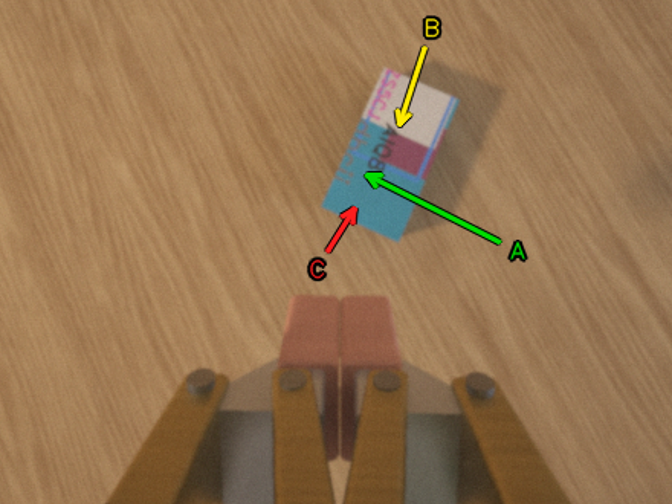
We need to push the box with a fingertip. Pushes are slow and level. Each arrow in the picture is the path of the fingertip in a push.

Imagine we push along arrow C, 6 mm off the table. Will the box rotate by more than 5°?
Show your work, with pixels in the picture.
The push goes from [328, 250] to [354, 209].
In the picture, it goes mostly up.
The center of mass is at [388, 155].
The push's line passes through the center of mass.
Pushing up, through the center of mass, slides it with almost no turn.
Answer: No.
